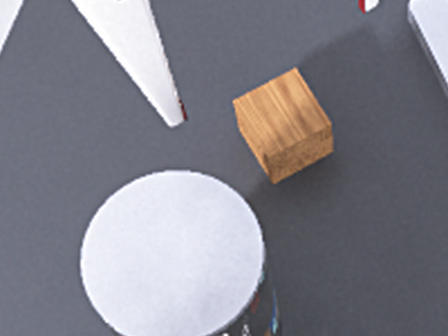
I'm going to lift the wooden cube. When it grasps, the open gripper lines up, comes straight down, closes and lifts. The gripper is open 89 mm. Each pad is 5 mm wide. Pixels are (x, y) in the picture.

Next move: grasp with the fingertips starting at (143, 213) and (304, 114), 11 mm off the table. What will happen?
A finger hits the wooden cube on the way in.
